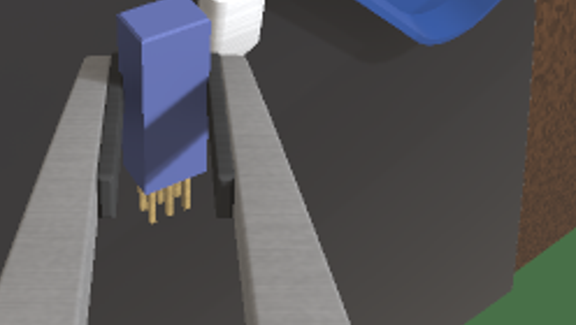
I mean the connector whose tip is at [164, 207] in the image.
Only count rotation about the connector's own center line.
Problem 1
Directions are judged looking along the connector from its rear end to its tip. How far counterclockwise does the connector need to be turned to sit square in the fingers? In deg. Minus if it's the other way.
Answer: -28
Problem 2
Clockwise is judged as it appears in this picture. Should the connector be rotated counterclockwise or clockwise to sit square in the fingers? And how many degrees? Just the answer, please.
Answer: 28° clockwise
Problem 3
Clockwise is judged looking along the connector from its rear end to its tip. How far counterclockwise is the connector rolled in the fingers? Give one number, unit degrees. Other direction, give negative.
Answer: 28
